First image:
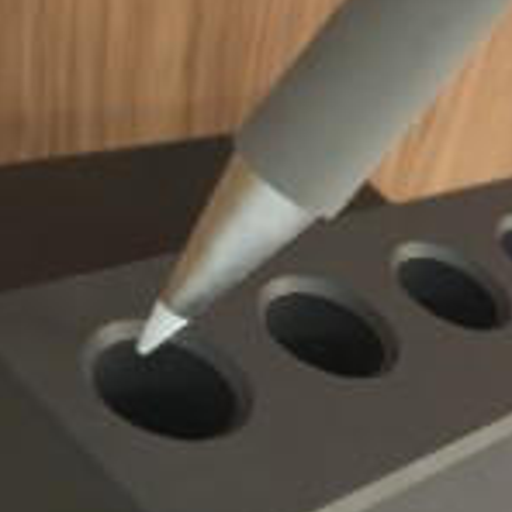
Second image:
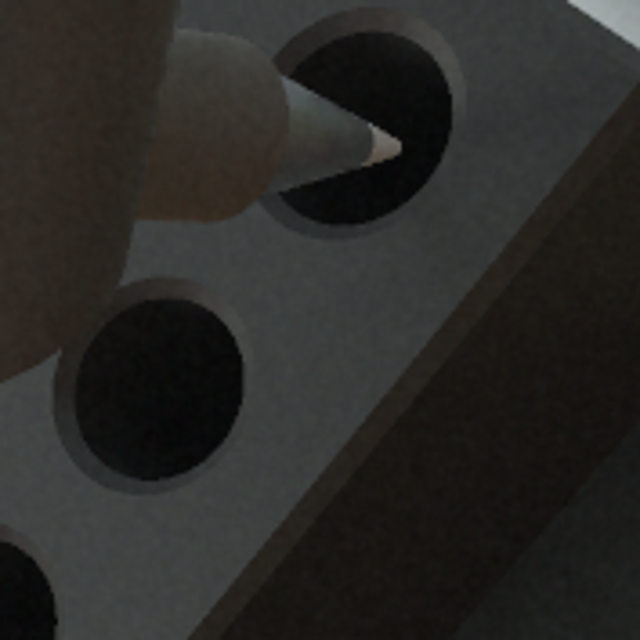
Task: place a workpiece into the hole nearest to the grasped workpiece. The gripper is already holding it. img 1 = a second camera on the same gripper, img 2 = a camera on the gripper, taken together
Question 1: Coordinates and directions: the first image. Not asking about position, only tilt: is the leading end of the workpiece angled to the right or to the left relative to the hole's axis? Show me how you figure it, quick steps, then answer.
Leading end at (141,349)
30 mm back along its center line: (391,46)
If it were straight, that would be at (295,13)
The difference has a component of 102.9 px to the right
At about 15.31 px/mm, that's 102.9 / 15.31 = 6.7 mm
Its tail end leans asin(6.7 / 30) = 13° that way, so its leading end points to the left
Final answer: Left

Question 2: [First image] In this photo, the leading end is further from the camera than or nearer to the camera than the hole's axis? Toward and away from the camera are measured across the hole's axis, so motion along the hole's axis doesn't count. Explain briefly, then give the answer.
The first image: leading end at (141,349), hole at (170,378)
The second image: leading end at (394,148), hole at (350,124)
Let g be the gap along the axis, d the offset away from the first image's camera, and s the offset to the right in the first image
s ≈ -2.8 mm
In the first image it looks 1.1 mm out along the axis: 0.78 g + 0.62 d + 0.01 s = 1.1
In the second image it looks -2.7 mm out along the axis: 0.41 g - 0.57 d + 0.71 s = -2.7
Solving: g = 0.3 mm, d = 1.5 mm
Final answer: Further

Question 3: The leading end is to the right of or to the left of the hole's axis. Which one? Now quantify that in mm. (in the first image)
Left, 2.8 mm

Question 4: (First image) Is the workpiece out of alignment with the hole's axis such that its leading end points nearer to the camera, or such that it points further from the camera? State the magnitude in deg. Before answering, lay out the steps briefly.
If it were straight, the workpiece would be seen about 52° from end-on
It's seen about 64° from end-on
Its tail end leans 64 - 52 = 12° further from the camera, so its leading end points nearer to the camera
Final answer: Nearer, 12°
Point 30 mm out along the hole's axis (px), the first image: (329,45)
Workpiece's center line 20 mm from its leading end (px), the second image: (187,128)
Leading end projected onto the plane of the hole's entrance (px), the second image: (395,149)
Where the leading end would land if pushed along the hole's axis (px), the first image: (140,352)

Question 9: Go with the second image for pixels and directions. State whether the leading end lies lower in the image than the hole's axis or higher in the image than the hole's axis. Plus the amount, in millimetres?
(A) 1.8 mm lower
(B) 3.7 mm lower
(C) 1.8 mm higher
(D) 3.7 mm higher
A

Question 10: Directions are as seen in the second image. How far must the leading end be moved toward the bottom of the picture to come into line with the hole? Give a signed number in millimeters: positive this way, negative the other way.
-1.8
